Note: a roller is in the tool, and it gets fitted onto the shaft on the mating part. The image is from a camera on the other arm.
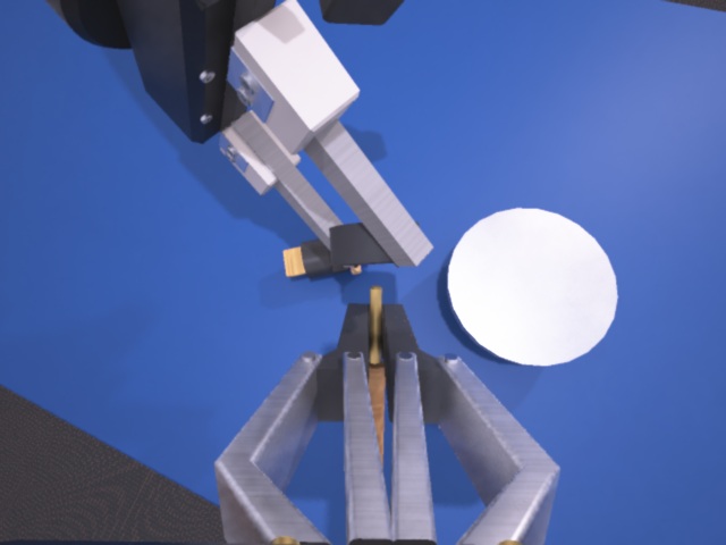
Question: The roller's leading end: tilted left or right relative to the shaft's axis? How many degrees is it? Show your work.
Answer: Leading end at (375, 263)
10 mm back along its center line: (374, 241)
If it were straight, that would be at (376, 241)
The difference has a component of 1.7 px left
At about 2.23 px/mm, that's 1.7 / 2.23 = 0.8 mm
Its rear end leans asin(0.8 / 10) = 5° that way, so its leading end points right
Final answer: Right, 5°

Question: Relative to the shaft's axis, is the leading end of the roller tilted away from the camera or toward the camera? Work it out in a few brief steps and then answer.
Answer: If it were straight, the roller would be seen about 81° from end-on
It's seen about 90° from end-on
Its rear end leans 90 - 81 = 9° away from the camera, so its leading end points toward the camera
Final answer: Toward

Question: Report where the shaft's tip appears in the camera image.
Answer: (376, 286)

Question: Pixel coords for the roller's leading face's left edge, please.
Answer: (331, 266)

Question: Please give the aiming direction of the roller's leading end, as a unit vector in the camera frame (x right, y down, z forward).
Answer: [0.06, 1.00, 0.03]

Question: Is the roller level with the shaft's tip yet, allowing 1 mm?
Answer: No

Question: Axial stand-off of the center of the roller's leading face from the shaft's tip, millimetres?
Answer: 10.7 mm
